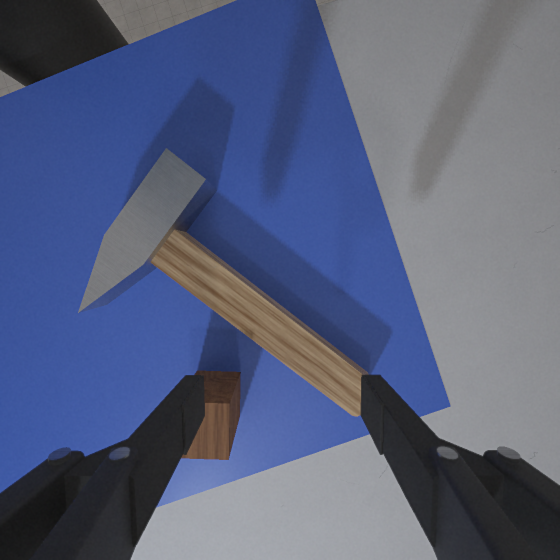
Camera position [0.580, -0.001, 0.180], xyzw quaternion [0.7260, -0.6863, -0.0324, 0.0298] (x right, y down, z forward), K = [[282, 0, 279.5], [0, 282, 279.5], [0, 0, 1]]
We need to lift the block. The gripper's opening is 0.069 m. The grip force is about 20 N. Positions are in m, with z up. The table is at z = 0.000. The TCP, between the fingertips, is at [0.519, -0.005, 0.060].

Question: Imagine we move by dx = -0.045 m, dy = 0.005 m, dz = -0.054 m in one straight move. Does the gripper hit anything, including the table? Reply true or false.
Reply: true

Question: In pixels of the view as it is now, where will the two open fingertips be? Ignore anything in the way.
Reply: [217, 420] and [324, 419]
